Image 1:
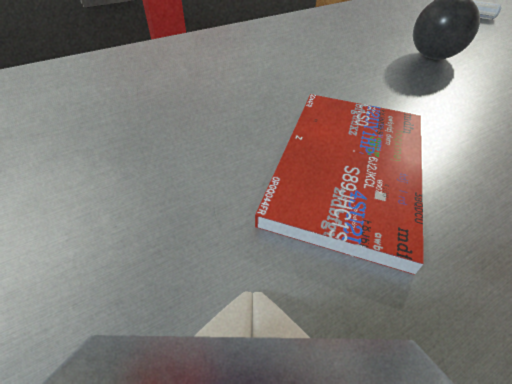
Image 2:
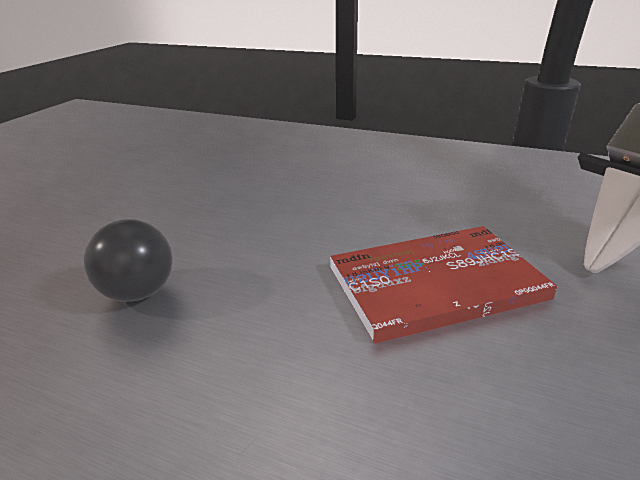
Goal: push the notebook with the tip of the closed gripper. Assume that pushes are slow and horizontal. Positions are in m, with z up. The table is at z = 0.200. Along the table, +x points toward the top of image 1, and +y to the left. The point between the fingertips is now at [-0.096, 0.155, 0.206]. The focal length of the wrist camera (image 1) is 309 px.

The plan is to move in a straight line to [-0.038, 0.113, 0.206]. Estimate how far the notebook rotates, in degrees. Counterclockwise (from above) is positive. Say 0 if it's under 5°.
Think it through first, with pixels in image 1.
The push goes from [252, 298] to [321, 207].
In image 1, it goes mostly up.
The center of mass is at [350, 163].
The push's line passes through the center of mass.
Pushing up, through the center of mass, slides it with almost no turn.
Answer: 0
